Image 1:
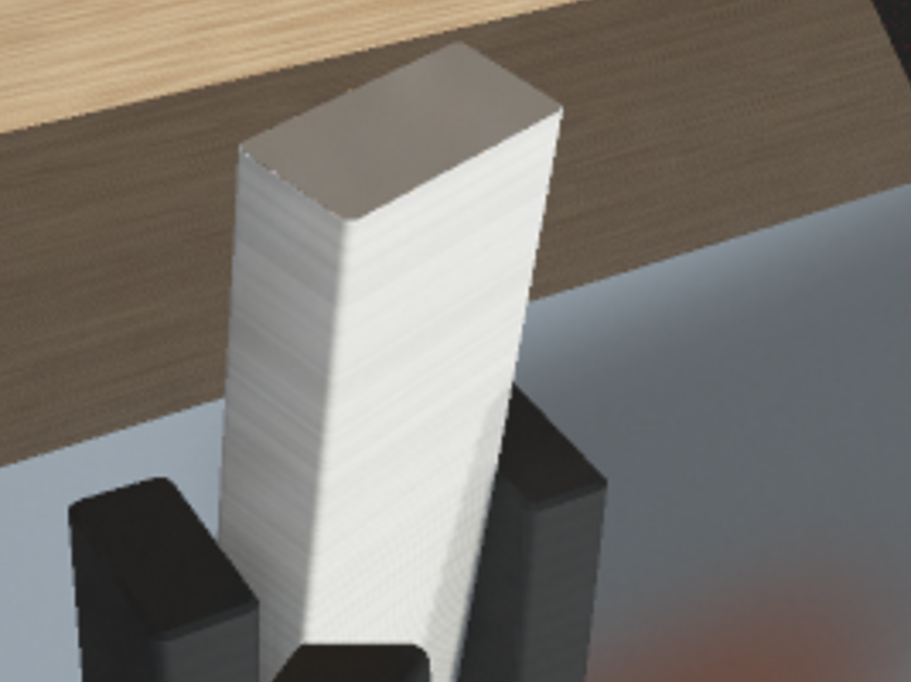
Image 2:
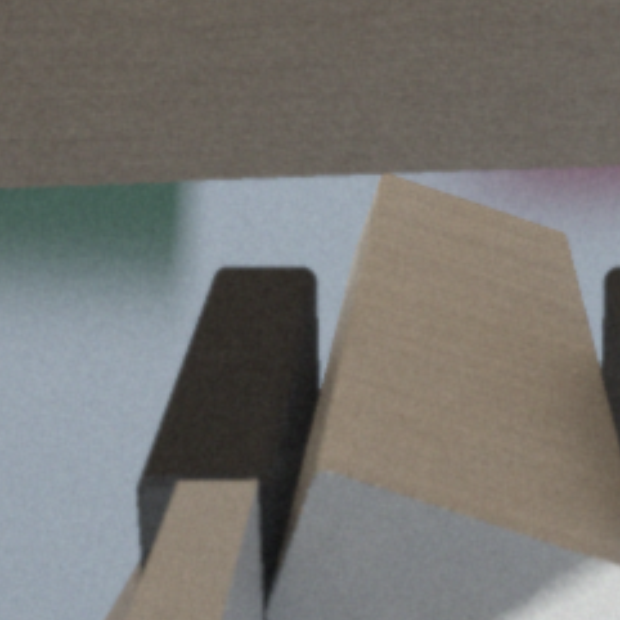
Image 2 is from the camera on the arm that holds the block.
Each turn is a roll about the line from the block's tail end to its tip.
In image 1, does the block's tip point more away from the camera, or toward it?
Toward
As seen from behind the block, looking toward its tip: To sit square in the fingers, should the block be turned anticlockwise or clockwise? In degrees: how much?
Anticlockwise, 19°
